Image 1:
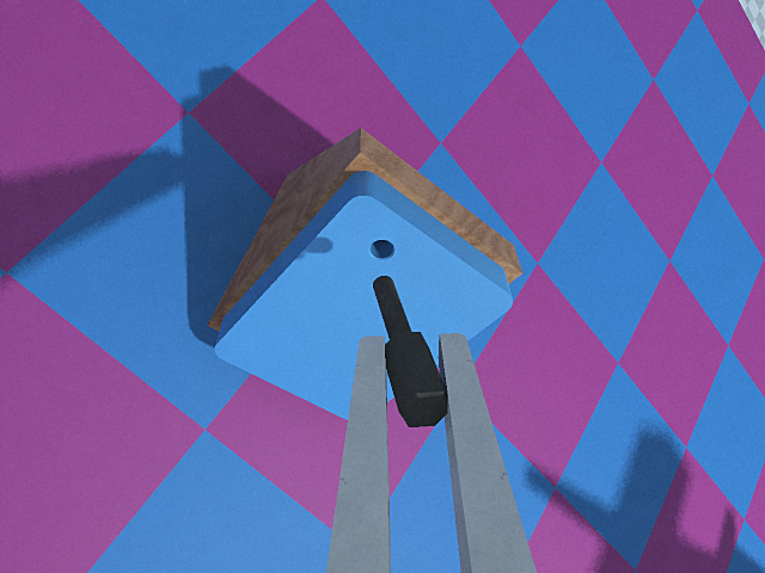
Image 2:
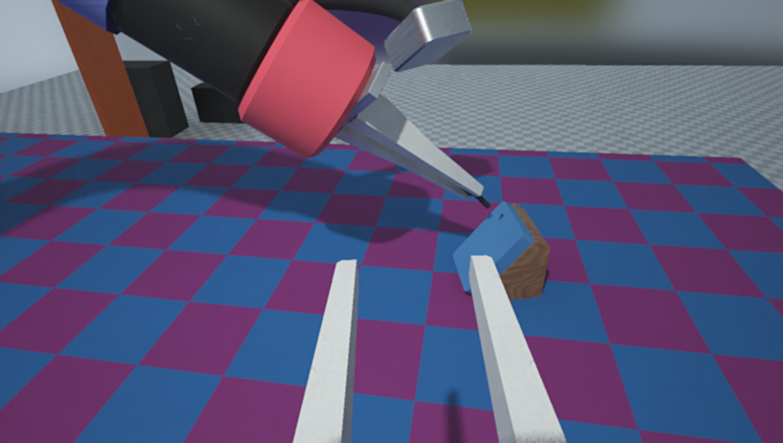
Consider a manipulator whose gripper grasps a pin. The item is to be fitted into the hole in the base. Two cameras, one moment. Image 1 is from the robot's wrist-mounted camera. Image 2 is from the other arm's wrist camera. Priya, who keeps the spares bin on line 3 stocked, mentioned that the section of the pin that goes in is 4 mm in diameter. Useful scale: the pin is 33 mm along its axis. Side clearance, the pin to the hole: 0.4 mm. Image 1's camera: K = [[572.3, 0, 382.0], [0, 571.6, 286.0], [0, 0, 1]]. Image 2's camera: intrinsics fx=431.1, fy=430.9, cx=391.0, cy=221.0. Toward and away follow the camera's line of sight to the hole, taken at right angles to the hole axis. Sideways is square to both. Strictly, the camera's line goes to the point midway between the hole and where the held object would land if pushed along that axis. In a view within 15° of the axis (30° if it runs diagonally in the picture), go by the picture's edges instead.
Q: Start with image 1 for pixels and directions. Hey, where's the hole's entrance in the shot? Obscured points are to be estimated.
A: (381, 250)
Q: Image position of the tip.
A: (382, 283)
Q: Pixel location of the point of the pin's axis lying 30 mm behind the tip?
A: (422, 398)
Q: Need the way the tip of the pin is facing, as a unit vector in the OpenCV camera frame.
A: [-0.20, -0.58, 0.79]
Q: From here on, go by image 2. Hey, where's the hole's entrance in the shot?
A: (500, 216)
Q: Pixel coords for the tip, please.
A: (488, 206)
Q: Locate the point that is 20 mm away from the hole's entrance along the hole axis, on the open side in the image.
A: (480, 203)
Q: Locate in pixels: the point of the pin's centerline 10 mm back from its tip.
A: (480, 198)
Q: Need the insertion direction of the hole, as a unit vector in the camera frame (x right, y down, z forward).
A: [0.81, 0.47, 0.36]
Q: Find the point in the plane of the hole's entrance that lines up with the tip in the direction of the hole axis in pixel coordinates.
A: (501, 214)
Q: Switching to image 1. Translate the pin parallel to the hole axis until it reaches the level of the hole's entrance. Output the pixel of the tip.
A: (382, 244)
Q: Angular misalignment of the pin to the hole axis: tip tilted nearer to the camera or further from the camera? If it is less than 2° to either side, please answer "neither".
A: further
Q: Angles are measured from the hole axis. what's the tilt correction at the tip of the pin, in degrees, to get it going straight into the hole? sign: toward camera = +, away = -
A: +4°
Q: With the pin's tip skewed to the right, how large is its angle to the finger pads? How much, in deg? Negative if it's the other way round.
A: -11
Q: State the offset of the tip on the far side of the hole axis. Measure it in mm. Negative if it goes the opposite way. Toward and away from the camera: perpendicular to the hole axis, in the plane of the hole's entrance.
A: -1.5
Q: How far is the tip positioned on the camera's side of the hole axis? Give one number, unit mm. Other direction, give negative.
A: 1.5
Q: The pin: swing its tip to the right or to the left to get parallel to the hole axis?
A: right
